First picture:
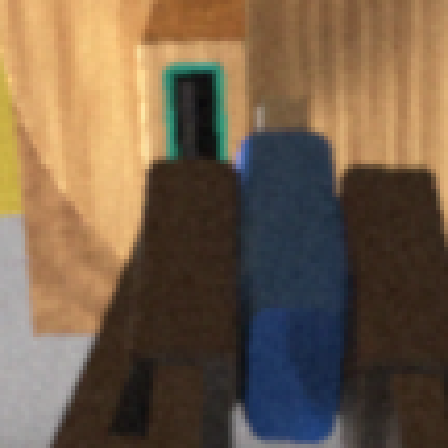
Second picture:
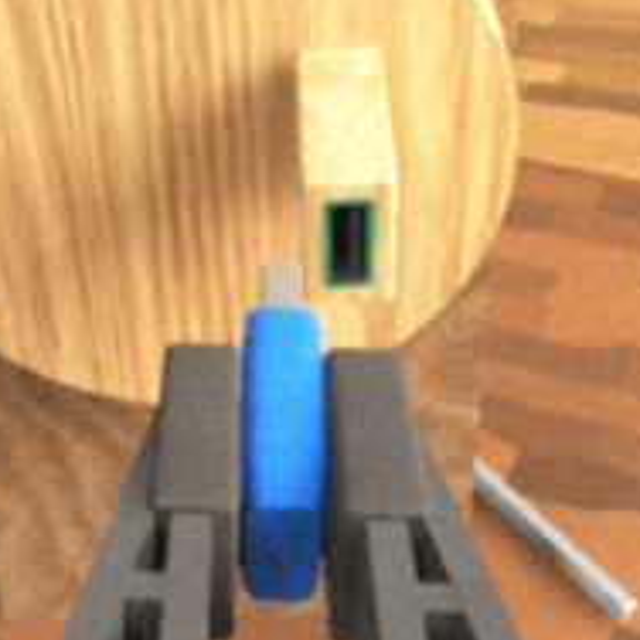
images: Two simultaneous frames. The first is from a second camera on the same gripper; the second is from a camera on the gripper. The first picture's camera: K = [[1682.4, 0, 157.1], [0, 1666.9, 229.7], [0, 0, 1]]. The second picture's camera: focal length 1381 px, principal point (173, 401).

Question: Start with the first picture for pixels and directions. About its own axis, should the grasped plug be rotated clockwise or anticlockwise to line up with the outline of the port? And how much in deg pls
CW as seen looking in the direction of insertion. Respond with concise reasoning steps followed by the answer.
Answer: Across its leading end, its midline runs from (258, 149) to (303, 150)
Matched to the port, that would run from (258, 151) to (303, 149)
So it's rolled about 5° clockwise
Answer: anticlockwise, 5°
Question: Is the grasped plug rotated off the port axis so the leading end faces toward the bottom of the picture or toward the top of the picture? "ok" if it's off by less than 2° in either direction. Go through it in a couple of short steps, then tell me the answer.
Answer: Leading end at (280, 150)
30 mm back along its center line: (288, 288)
If it were straight, that would be at (286, 241)
The difference has a component of 48.0 px toward the bottom of the picture
At about 11.26 px/mm, that's 48.0 / 11.26 = 4.3 mm
Its back end leans asin(4.3 / 30) = 8° that way, so its leading end points toward the top of the picture
Answer: up
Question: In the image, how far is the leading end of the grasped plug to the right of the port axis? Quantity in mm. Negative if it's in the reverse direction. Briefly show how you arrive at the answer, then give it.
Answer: Leading end at (280, 150), port at (196, 126)
Gap along the axis ≈ 11.4 mm
Pushed straight in, it lands at (279, 123)
Its miss has a component of 82.8 px to the right
Scale that way ≈ 9.4 px/mm
Offset = 82.8 / 9.4 = 8.8 mm
Answer: 8.8
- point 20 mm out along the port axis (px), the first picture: (189, 176)
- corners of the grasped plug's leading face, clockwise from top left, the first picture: (260, 93), (306, 95), (300, 204), (255, 203)
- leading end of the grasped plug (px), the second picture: (278, 304)
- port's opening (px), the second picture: (348, 244)
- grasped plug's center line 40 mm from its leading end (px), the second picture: (281, 522)
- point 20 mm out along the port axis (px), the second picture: (356, 350)
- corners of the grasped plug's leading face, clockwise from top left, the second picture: (262, 260), (300, 261), (294, 346), (258, 345)
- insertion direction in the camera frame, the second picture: [0.04, -0.69, 0.72]
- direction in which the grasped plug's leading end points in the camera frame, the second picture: [0.06, -0.58, 0.81]
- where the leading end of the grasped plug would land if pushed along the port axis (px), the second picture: (277, 246)
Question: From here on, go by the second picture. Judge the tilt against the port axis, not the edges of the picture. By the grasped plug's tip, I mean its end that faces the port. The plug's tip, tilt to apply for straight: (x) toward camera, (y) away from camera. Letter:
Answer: x
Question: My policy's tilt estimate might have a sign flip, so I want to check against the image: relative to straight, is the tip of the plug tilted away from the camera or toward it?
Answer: The tip is tilted away from the camera.
